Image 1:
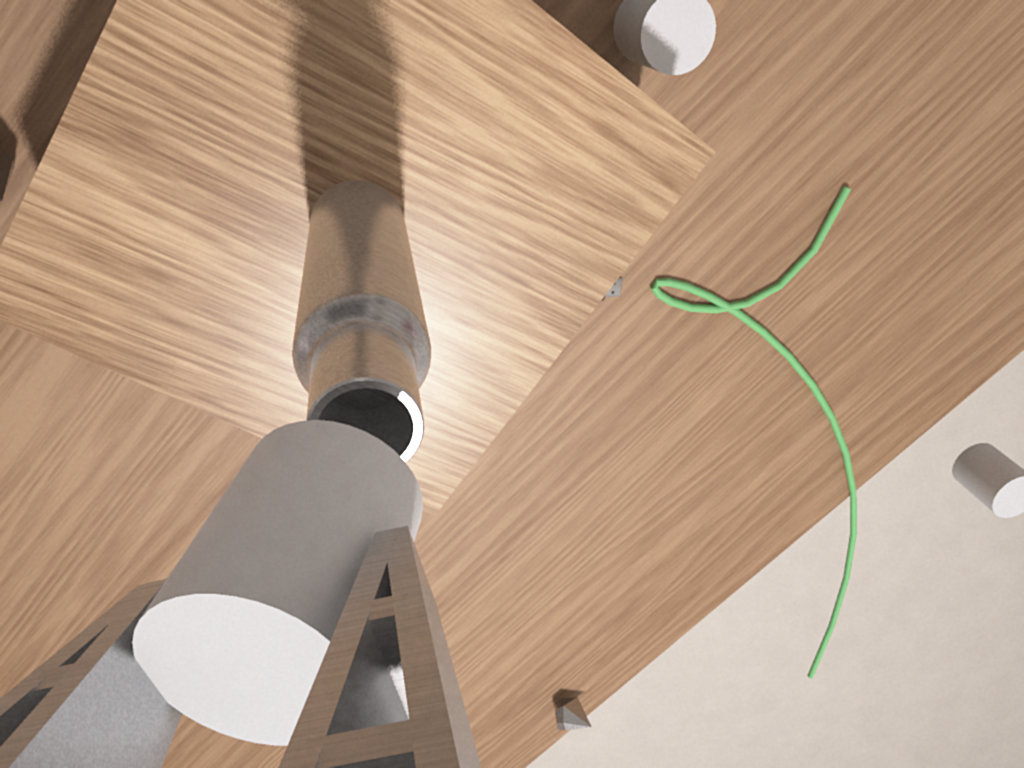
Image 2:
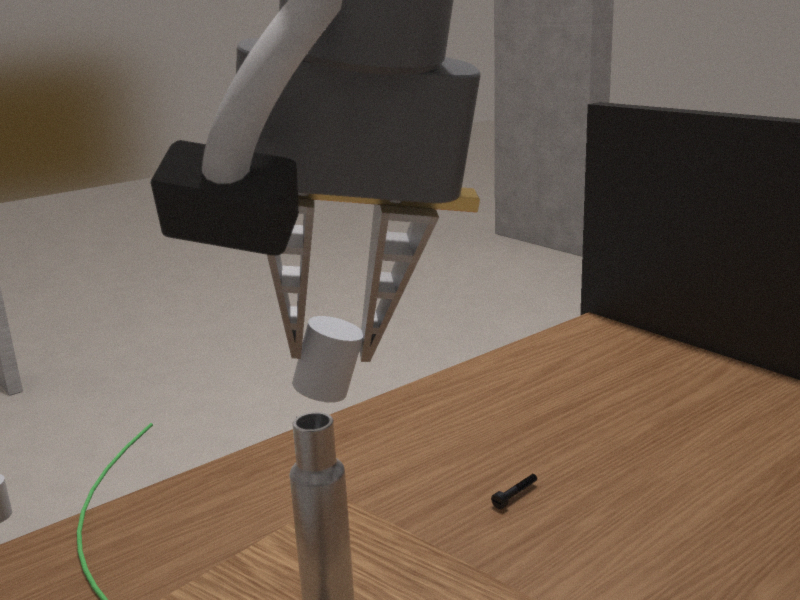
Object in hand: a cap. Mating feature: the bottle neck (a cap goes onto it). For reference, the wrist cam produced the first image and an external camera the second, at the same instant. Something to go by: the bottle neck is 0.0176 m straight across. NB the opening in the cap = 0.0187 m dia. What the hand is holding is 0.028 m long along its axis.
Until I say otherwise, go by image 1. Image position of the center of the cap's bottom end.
(335, 492)

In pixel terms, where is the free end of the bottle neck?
(365, 430)

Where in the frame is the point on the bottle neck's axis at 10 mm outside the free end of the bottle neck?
(367, 467)

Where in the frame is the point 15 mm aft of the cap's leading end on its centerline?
(294, 577)

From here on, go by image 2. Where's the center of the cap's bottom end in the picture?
(319, 389)

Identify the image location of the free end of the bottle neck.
(312, 421)

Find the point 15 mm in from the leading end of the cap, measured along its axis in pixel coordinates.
(328, 357)

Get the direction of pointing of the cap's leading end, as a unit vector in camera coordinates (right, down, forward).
[-0.27, 0.91, 0.30]

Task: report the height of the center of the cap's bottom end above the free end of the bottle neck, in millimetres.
15.8

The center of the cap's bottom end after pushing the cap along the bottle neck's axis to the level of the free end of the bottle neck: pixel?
(322, 422)

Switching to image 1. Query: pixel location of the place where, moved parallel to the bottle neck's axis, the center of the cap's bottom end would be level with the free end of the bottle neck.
(336, 429)

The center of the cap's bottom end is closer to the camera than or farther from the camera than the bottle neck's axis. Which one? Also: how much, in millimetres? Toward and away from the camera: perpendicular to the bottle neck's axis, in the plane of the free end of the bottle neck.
0.3 mm closer

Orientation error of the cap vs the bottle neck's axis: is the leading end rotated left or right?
Right

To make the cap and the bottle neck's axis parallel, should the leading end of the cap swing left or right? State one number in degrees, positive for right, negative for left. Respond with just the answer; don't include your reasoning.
-17.4

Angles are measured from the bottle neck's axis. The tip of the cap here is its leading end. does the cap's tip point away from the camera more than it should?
no

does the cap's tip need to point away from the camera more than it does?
yes

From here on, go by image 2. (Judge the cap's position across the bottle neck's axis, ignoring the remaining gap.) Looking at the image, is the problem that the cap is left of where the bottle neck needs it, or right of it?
It's right of it.

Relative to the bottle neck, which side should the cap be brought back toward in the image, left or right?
Left
